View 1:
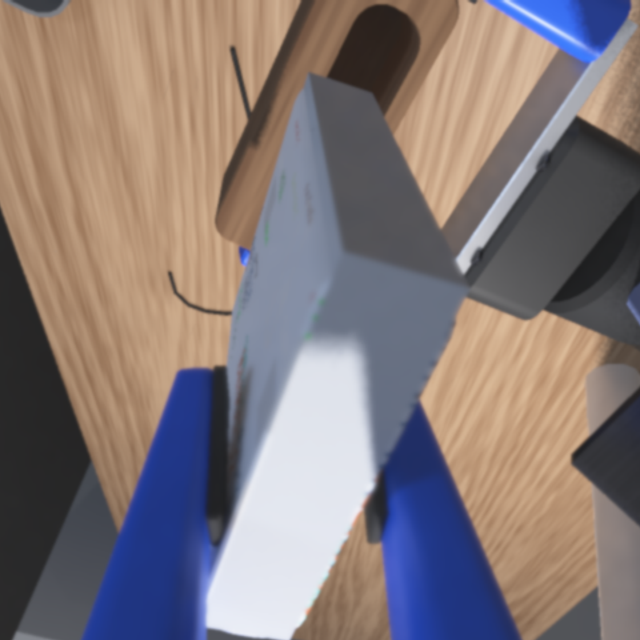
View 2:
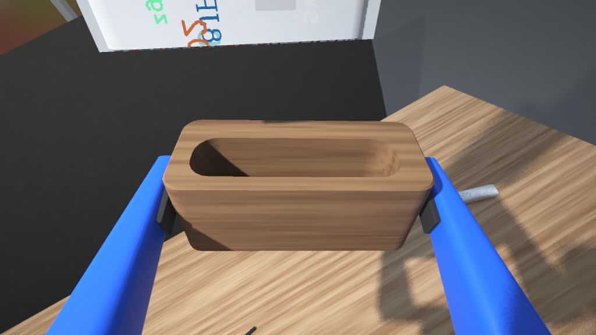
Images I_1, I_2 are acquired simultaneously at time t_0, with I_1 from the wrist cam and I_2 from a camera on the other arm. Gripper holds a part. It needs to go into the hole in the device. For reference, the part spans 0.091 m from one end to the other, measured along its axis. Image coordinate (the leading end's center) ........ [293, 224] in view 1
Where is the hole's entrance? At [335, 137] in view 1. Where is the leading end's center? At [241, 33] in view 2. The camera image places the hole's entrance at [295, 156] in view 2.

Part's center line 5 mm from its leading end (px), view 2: [239, 12]
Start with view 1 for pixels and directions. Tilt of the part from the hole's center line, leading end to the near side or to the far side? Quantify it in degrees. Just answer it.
0°
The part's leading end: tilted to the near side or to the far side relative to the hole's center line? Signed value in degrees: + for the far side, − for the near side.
0
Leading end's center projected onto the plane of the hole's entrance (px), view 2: [253, 143]
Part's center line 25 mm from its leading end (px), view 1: [296, 269]
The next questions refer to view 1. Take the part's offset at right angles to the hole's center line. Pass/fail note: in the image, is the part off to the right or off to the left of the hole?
Off to the left
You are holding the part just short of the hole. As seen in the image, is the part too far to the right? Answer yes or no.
No
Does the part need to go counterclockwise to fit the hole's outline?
No
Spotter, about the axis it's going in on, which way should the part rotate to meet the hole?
Clockwise
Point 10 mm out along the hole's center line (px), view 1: [337, 147]
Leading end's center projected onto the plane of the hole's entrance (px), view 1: [291, 174]
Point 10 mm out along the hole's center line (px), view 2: [296, 132]
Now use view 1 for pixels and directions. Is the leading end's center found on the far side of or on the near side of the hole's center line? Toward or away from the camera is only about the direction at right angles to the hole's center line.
Far side
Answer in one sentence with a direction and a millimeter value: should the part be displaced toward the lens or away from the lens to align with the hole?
It should be displaced 8.1 mm toward the lens.
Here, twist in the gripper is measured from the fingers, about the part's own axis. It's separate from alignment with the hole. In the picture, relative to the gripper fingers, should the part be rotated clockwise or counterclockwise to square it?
It should be rotated counterclockwise.
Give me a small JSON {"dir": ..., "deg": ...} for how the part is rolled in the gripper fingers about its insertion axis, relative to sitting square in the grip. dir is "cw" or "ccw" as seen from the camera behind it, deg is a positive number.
{"dir": "cw", "deg": 17}
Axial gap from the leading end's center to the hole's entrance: 0.0368 m
